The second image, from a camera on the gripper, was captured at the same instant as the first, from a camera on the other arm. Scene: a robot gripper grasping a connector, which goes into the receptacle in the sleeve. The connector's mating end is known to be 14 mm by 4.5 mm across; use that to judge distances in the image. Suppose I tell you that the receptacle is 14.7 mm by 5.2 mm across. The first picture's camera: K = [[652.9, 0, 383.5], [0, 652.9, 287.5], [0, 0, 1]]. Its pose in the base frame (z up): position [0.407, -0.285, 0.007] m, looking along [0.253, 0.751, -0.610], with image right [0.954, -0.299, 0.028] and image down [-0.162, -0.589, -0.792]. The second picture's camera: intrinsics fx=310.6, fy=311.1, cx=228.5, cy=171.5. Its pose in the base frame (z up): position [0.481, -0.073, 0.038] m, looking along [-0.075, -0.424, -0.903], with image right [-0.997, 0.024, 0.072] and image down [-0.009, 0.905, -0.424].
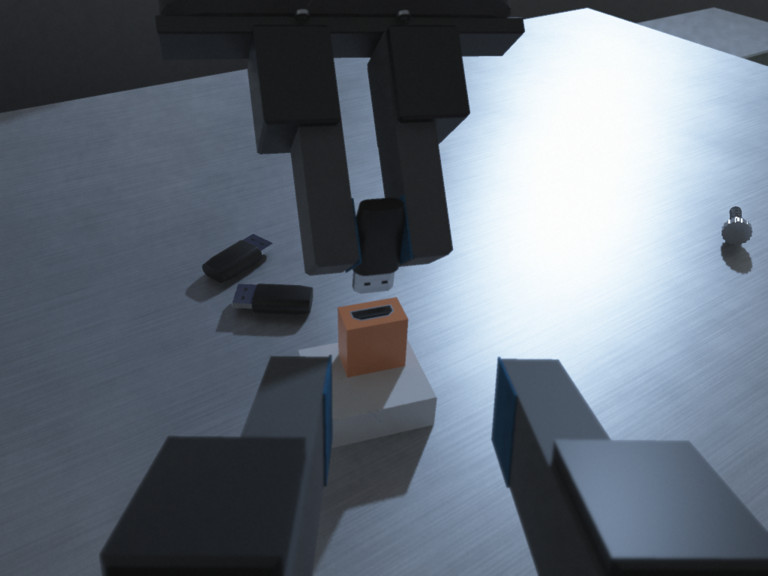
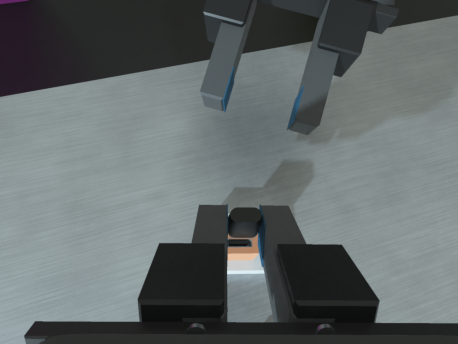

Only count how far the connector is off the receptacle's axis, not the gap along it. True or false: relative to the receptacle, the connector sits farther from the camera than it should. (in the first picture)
False
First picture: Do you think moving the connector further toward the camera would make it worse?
Yes
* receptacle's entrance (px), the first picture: (372, 313)
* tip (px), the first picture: (373, 288)
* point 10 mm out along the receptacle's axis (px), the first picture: (373, 291)
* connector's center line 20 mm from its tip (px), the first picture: (378, 241)
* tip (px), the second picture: (241, 235)
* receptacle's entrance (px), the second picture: (239, 242)
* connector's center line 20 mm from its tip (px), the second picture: (244, 224)
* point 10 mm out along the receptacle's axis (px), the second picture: (240, 238)
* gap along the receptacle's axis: 12.0 mm
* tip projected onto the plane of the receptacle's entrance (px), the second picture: (239, 240)
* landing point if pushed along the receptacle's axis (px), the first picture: (372, 315)
